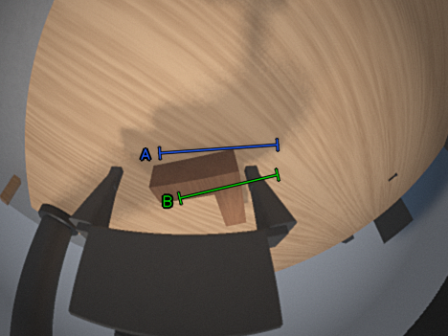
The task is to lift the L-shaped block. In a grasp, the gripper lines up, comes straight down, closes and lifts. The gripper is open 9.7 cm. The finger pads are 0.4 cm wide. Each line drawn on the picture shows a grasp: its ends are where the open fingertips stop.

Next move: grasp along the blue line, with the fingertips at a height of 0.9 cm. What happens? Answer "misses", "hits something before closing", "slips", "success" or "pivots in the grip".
misses
